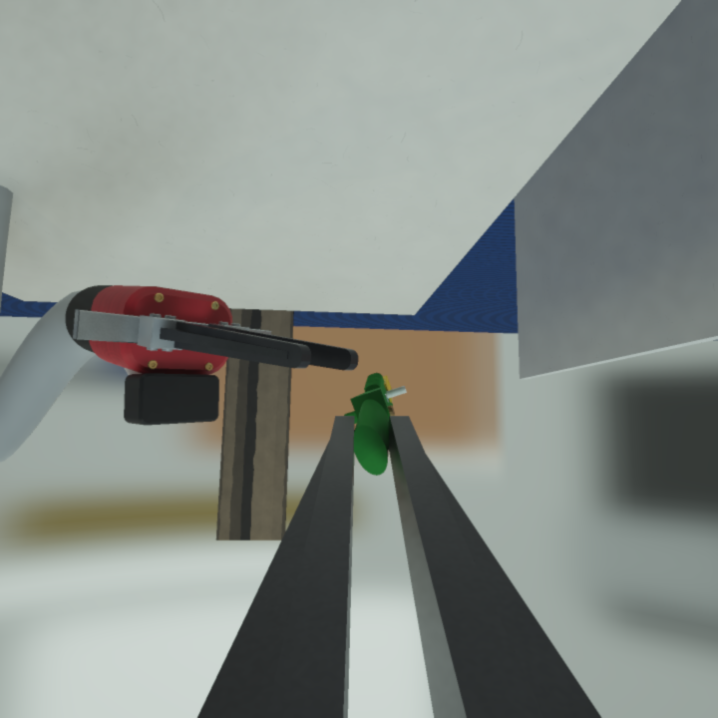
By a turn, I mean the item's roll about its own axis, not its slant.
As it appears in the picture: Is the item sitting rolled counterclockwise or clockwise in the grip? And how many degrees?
Counterclockwise, 20°
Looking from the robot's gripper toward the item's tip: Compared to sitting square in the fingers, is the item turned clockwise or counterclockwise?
Counterclockwise
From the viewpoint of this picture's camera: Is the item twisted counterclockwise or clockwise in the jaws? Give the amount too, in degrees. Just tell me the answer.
Counterclockwise, 20°
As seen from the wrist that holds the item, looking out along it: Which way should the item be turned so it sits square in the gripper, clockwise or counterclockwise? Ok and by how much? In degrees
Clockwise, 20°
